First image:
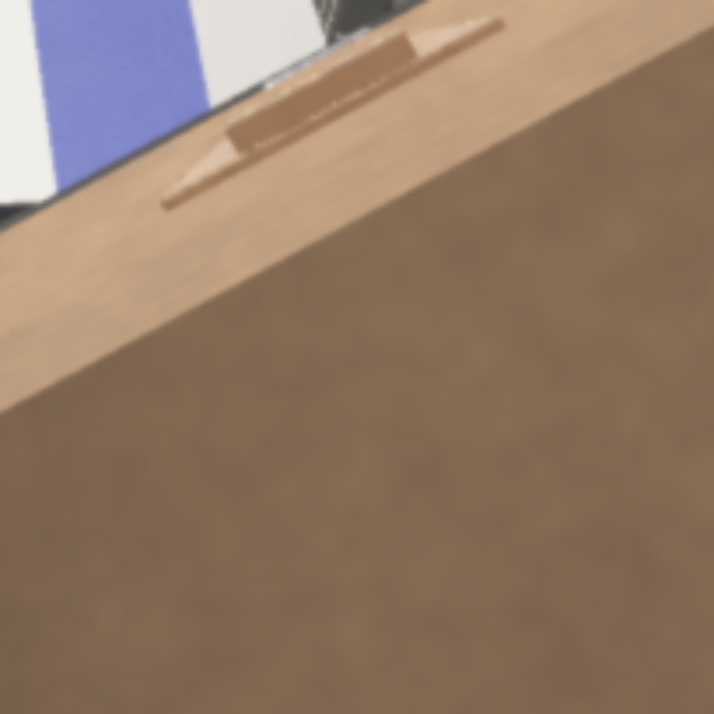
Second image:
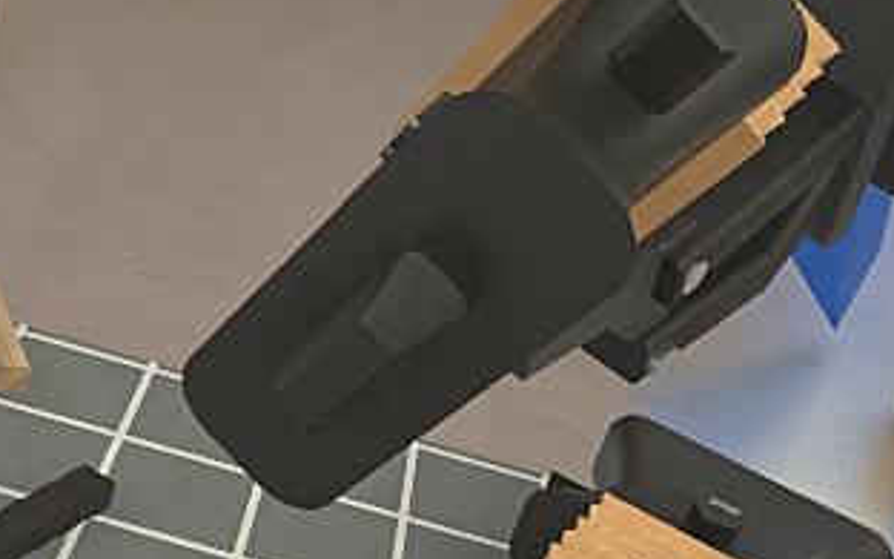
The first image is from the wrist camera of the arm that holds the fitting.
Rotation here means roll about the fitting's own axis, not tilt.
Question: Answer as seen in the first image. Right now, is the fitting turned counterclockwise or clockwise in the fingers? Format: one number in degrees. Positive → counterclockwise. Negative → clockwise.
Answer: 29
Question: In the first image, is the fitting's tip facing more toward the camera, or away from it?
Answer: away
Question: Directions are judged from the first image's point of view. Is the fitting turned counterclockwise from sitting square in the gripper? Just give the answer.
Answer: yes
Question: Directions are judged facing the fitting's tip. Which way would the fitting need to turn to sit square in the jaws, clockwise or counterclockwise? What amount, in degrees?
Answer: counterclockwise, 29°
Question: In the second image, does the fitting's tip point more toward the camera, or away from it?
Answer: toward
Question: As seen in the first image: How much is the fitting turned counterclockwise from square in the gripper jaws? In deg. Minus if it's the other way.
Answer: 29
